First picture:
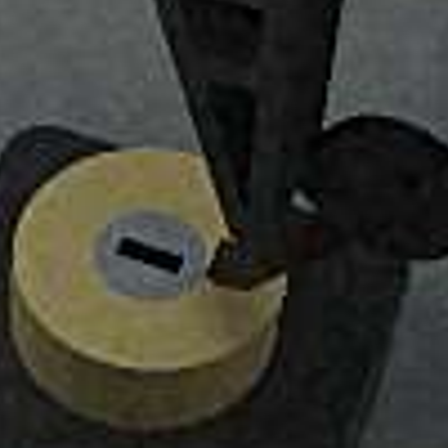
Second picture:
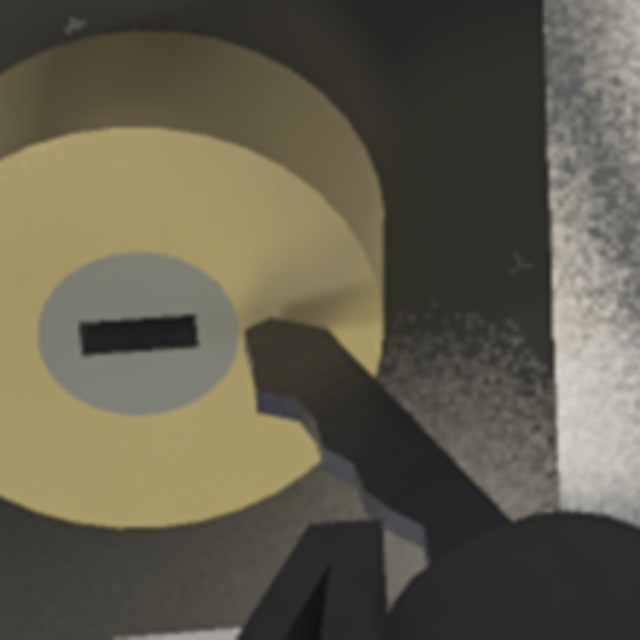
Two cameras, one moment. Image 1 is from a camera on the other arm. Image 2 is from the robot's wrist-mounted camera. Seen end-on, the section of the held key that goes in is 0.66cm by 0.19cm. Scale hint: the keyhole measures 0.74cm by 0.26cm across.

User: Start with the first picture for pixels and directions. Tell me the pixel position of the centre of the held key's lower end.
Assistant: (213, 274)

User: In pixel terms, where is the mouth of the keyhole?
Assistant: (150, 255)

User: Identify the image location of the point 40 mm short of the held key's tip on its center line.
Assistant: (437, 170)

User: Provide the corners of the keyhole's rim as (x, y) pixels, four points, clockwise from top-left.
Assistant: (124, 236), (185, 257), (176, 275), (115, 253)

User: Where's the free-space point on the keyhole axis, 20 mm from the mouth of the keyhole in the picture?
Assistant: (163, 141)

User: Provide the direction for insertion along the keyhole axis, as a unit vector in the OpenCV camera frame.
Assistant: [0.00, 0.51, 0.86]

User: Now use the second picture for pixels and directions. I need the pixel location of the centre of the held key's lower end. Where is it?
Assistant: (258, 334)

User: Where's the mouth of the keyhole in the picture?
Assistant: (138, 334)

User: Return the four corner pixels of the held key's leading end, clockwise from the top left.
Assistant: (243, 329), (271, 317), (272, 339), (245, 352)

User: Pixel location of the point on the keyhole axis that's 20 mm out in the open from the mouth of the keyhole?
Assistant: (110, 542)

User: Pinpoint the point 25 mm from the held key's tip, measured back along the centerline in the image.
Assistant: (477, 570)

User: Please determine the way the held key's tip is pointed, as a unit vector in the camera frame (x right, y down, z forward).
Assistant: [-0.64, -0.42, 0.65]

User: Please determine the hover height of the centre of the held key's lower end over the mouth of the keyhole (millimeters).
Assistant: 1 mm

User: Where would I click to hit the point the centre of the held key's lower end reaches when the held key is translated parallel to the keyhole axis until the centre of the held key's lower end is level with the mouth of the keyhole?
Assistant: (258, 327)

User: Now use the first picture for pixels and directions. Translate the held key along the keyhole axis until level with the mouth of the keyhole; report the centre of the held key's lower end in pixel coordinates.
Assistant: (212, 278)

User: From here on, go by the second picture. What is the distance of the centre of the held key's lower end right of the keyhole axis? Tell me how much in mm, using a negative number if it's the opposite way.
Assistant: +7

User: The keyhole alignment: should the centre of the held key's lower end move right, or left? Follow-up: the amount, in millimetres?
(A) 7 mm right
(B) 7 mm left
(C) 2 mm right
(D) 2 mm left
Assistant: B

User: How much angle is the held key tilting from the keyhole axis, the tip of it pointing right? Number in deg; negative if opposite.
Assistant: -33
